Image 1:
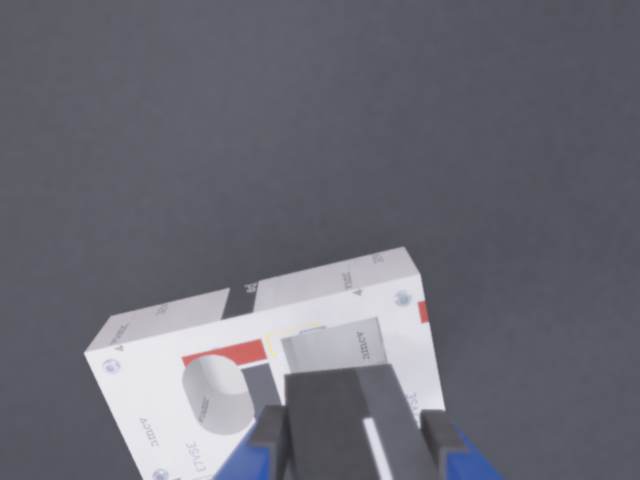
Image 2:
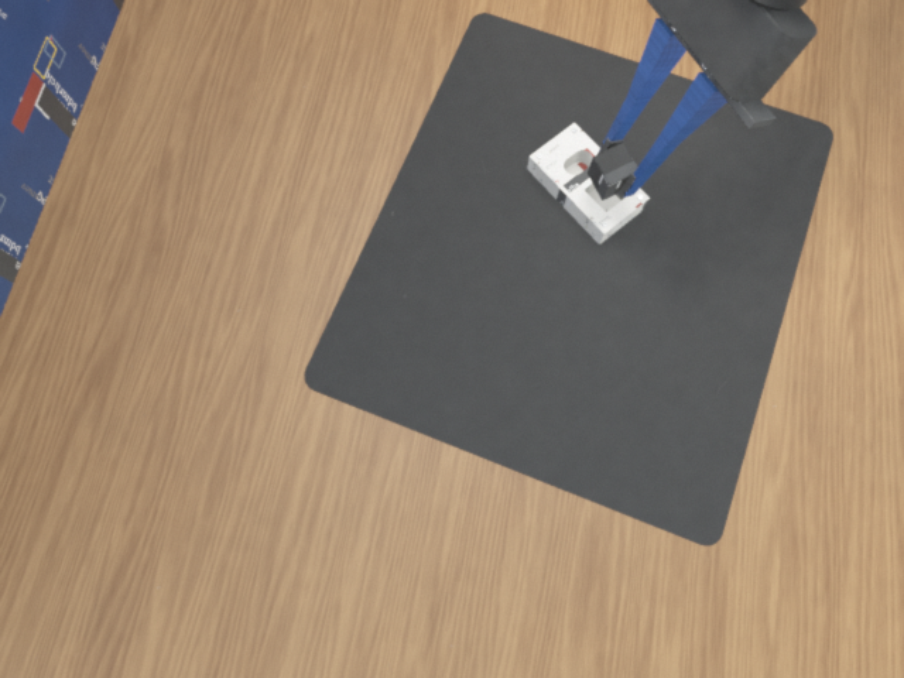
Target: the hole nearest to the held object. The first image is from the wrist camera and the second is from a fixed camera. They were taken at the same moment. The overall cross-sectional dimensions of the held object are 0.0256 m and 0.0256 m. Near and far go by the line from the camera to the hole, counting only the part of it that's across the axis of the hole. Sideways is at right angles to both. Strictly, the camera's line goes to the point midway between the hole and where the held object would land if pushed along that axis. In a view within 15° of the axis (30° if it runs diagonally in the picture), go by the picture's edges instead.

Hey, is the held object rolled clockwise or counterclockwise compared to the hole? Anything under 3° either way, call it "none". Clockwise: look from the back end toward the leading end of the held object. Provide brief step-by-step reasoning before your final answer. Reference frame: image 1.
Across its leading end, its midline runs from (288, 412) to (383, 401)
Matched to the hole, that would run from (289, 420) to (382, 393)
So it's rolled about 13° clockwise
Answer: clockwise
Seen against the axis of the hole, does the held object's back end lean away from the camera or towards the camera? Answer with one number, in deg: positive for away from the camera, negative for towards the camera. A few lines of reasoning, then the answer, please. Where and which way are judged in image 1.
If it were straight, the held object would be seen about 39° from end-on
It's seen about 46° from end-on
Its back end leans 46 - 39 = 7° away from the camera, so its leading end points towards the camera
Answer: +7
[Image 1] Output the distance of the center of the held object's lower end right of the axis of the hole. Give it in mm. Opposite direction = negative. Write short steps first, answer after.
Leading end at (336, 406), hole at (339, 369)
Gap along the axis ≈ 15.0 mm
Pushed straight in, it lands at (332, 371)
Its miss has a component of 7.8 px left
Scale that way ≈ 3.64 px/mm
Offset = 7.8 / 3.64 = 2.1 mm
Answer: -2.1
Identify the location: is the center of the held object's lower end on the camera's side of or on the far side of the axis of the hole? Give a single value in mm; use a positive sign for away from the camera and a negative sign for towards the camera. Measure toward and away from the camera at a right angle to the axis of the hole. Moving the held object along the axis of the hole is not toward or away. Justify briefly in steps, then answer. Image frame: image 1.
Image 1: leading end at (336, 406), hole at (339, 369)
Image 2: leading end at (608, 180), hole at (607, 191)
Let g be the gap along the axis, d the offset away from image 1's camera, and s the offset to the right in image 1
s ≈ -2.1 mm
In image 1 it looks 8.8 mm out along the axis: 0.57 g + 0.82 d + 0.01 s = 8.8
In image 2 it looks 8.4 mm out along the axis: 0.51 g - 0.72 d - 0.48 s = 8.4
Solving: g = 15.0 mm, d = 0.3 mm
Answer: +0.3
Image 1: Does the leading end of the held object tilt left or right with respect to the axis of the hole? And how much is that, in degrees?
left, 6°
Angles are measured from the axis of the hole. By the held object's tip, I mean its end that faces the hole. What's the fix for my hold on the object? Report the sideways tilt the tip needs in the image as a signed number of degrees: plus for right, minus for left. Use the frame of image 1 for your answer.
6°
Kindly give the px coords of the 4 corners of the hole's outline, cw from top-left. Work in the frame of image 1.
(279, 338), (377, 316), (396, 397), (304, 418)
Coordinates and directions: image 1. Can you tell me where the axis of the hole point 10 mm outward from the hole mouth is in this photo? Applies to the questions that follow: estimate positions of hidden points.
(342, 391)
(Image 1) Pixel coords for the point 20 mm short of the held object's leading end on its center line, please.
(353, 476)
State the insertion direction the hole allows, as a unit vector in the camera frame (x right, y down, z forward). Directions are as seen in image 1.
[-0.04, -0.34, 0.94]
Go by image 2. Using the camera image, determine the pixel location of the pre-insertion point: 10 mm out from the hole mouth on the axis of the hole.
(609, 185)
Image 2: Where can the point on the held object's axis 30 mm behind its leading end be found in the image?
(615, 165)
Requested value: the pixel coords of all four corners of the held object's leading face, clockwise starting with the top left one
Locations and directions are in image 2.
(588, 174), (615, 161), (629, 186), (602, 200)
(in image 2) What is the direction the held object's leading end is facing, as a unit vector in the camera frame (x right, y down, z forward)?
[0.05, 0.13, 0.99]
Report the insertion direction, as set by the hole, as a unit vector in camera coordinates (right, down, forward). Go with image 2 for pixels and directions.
[0.00, 0.28, 0.96]
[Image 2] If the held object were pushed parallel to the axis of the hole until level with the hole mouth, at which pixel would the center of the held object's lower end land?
(605, 189)
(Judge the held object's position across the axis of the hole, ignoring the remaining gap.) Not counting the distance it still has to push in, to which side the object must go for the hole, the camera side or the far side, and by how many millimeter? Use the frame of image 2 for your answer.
To the camera side, 0.9 mm.
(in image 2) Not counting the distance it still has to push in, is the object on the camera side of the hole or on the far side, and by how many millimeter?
On the far side, 0.9 mm.
